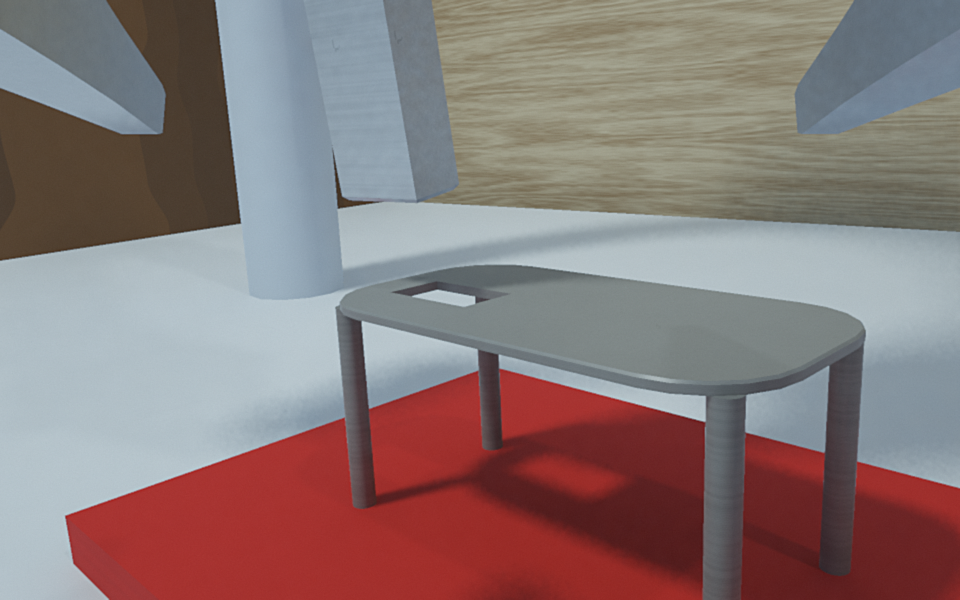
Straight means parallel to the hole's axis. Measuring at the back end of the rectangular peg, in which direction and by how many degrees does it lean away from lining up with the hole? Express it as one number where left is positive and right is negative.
+6°
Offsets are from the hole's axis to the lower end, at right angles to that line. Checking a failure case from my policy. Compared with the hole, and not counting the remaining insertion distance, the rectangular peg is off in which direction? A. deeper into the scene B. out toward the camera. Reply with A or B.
A
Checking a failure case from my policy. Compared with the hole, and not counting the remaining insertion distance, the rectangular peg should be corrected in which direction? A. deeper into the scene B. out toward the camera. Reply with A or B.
B
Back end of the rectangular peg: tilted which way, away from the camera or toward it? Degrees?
Toward the camera, 6°
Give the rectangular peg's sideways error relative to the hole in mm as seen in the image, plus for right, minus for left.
-8.5 mm
